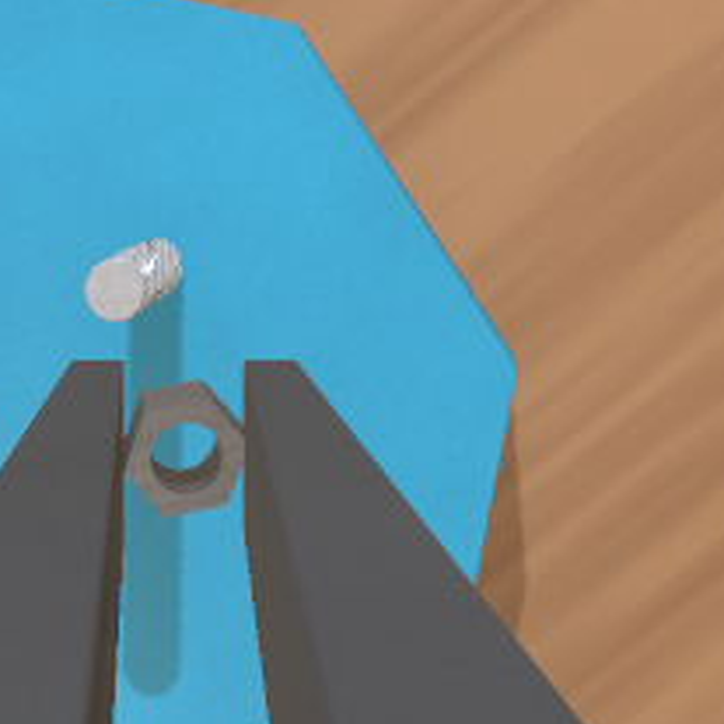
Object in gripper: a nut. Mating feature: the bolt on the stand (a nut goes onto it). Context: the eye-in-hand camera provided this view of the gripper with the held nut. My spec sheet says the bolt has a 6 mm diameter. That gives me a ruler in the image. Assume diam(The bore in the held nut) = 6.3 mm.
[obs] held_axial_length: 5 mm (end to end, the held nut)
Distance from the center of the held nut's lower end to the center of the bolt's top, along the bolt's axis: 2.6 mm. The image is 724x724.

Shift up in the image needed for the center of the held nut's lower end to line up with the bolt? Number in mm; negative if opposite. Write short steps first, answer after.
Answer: Leading end at (180, 435), bolt at (114, 290)
Gap along the axis ≈ 2.6 mm
Pushed straight on, it lands at (185, 429)
Its miss has a component of 136.9 px down in the image
Scale that way ≈ 11.14 px/mm
Offset = 136.9 / 11.14 = 12.3 mm
Answer: 12.3

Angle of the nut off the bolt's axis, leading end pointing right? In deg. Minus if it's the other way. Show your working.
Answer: Leading end at (180, 435)
10 mm back along its center line: (193, 482)
If it were straight, that would be at (163, 460)
The difference has a component of 29.2 px right
At about 11.94 px/mm, that's 29.2 / 11.94 = 2.4 mm
Its back end leans asin(2.4 / 10) = 14° that way, so its leading end points left
Answer: -14

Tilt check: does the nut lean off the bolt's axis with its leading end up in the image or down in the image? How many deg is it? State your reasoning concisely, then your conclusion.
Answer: Leading end at (180, 435)
10 mm back along its center line: (193, 482)
If it were straight, that would be at (163, 460)
The difference has a component of 22.1 px down in the image
At about 12.5 px/mm, that's 22.1 / 12.5 = 1.8 mm
Its back end leans asin(1.8 / 10) = 10° that way, so its leading end points up in the image
Answer: 10° up
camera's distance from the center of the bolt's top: 14.1 cm
